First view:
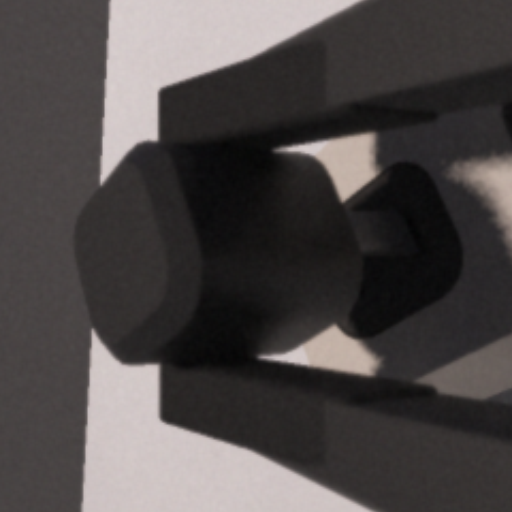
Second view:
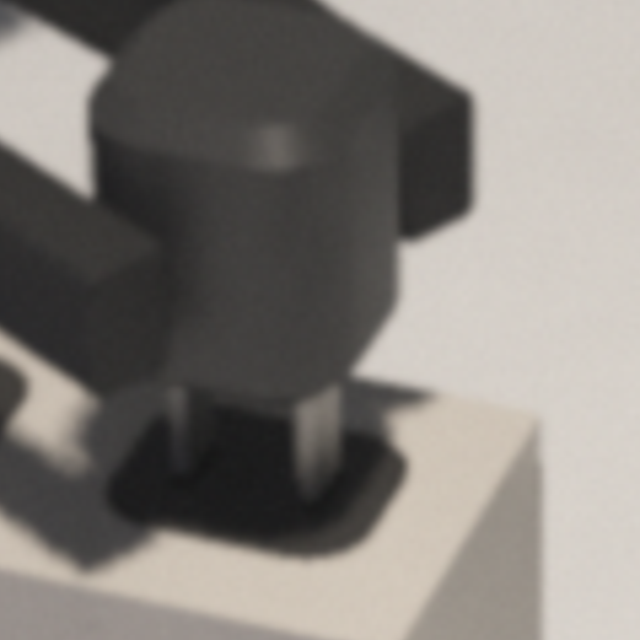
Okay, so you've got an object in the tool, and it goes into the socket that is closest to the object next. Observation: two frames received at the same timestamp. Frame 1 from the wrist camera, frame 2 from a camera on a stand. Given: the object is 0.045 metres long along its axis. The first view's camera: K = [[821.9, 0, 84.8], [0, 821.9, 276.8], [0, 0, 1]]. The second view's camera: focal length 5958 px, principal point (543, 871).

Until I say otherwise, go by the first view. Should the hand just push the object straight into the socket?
Yes. It's lined up and straight, so guide it straight in.

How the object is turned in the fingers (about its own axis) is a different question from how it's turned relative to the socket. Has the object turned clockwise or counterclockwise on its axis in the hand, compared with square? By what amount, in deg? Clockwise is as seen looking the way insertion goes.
28.0° counterclockwise
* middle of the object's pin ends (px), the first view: (376, 255)
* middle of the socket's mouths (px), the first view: (379, 253)
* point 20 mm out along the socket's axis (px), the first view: (275, 254)
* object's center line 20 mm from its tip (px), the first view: (272, 255)
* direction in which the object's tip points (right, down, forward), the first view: [0.88, -0.01, 0.47]
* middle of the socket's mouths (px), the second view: (257, 480)
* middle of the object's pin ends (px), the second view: (257, 470)
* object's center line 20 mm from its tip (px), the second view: (249, 292)
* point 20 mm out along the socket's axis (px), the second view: (250, 301)
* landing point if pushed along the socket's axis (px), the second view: (257, 477)
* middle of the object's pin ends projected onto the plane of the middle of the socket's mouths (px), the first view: (380, 255)

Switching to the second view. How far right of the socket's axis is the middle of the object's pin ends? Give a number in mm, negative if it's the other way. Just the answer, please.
0.0
